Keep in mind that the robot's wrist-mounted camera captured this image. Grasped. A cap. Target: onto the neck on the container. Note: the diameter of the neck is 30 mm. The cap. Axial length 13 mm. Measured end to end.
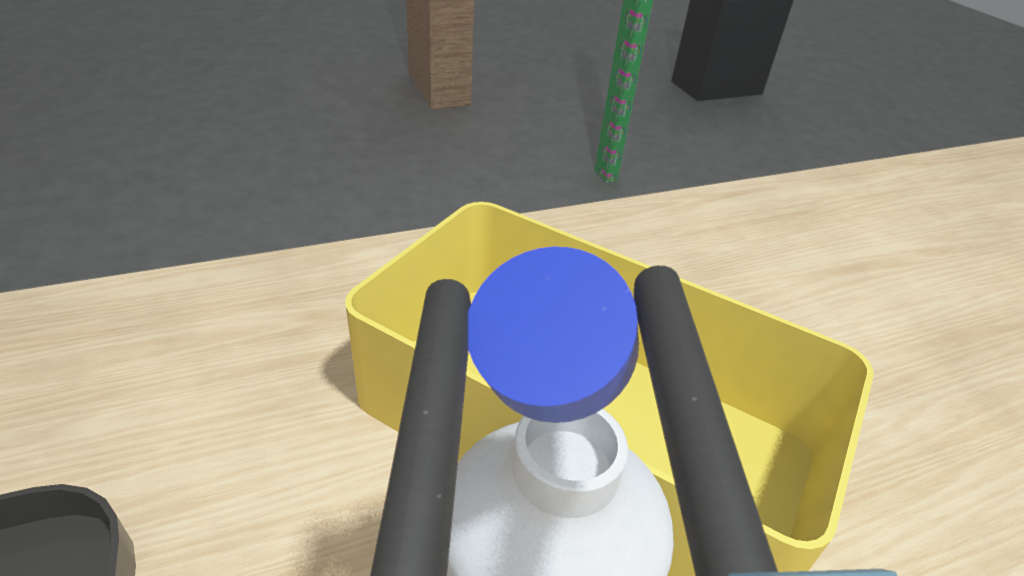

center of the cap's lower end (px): (558, 344)
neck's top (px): (571, 440)
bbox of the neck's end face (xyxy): [517, 398, 625, 487]
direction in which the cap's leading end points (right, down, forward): [0.21, 0.44, 0.87]
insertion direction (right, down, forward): [-0.07, 0.77, 0.64]

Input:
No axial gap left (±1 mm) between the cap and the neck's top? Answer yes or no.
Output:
no
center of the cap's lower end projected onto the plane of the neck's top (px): (541, 452)
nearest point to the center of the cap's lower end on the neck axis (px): (593, 333)

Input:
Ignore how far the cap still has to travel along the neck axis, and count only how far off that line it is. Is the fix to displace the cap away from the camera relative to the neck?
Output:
Yes

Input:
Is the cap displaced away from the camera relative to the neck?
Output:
No

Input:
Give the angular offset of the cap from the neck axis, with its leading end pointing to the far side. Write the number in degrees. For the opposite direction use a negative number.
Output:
26.3

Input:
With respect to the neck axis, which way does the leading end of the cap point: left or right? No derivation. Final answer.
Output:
right

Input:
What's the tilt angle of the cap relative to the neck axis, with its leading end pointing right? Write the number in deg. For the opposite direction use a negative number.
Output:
10.4
